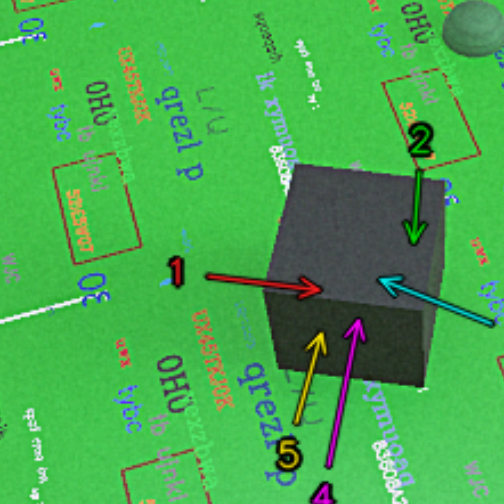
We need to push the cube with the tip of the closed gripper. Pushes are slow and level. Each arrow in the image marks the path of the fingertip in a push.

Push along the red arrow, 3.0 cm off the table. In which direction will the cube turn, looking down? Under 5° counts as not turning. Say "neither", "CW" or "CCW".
CCW
